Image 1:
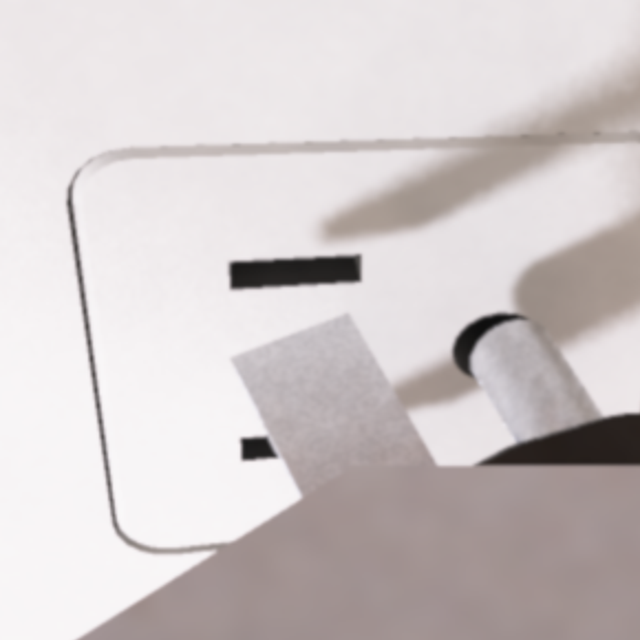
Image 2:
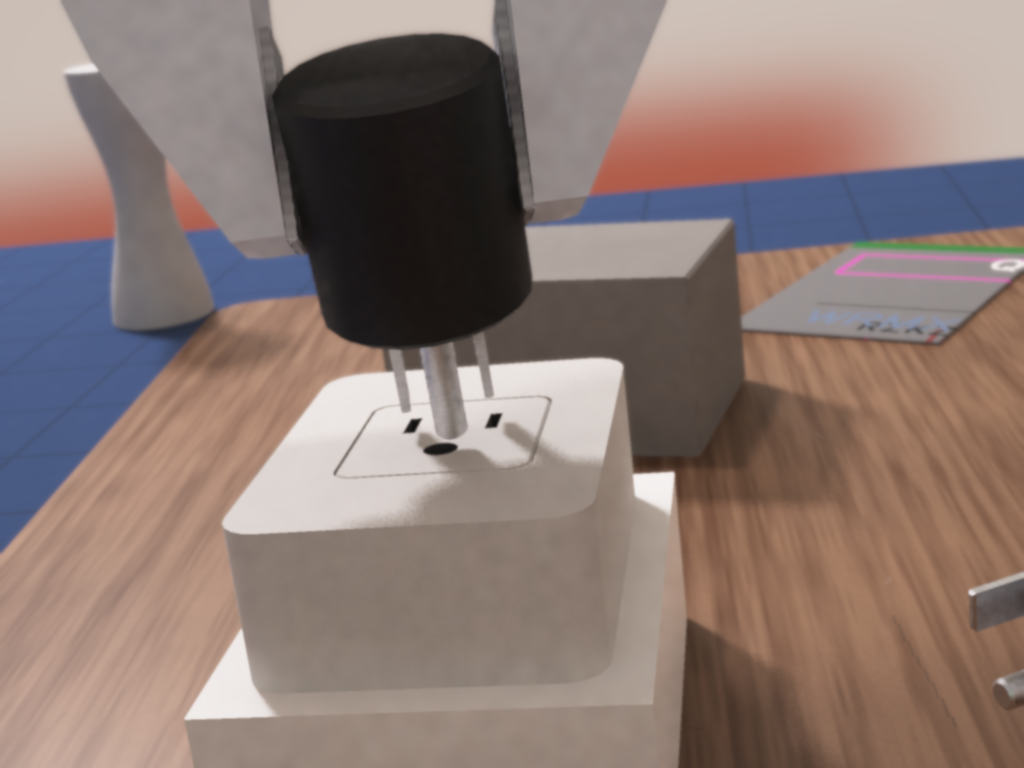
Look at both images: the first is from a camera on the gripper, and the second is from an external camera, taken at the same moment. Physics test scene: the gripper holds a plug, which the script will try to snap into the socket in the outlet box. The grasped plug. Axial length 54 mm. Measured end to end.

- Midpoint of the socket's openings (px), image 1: [393, 355]
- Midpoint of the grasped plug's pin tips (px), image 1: [408, 386]
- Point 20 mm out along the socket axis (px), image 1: [464, 620]
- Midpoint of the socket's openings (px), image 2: [447, 434]
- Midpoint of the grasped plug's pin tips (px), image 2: [449, 412]
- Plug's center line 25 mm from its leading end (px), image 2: [421, 262]
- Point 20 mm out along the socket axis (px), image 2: [430, 307]
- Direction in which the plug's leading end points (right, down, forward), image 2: [0.14, 0.86, 0.49]
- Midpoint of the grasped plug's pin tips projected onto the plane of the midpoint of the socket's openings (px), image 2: [452, 435]
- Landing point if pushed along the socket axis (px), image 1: [396, 343]
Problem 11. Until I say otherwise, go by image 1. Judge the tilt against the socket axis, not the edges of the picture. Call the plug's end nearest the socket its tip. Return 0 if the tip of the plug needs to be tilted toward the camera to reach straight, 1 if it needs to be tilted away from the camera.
1
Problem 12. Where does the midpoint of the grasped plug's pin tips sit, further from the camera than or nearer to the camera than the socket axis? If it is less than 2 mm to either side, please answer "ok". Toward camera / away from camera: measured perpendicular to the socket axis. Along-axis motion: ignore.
ok
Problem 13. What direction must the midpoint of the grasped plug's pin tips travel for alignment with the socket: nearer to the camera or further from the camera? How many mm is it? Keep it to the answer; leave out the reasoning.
0.8 mm further
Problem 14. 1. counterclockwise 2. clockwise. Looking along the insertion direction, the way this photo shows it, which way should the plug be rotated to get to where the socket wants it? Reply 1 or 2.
2
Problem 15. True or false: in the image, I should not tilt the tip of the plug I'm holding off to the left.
True
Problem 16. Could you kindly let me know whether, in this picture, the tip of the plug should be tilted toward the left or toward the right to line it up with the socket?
The tip should be tilted toward the right.
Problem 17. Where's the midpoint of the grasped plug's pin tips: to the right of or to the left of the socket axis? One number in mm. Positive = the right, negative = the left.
0.3
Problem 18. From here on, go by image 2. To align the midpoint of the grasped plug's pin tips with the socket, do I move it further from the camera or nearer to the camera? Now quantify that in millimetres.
0.3 mm further
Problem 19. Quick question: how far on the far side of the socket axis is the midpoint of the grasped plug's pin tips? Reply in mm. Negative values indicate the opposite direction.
-0.3
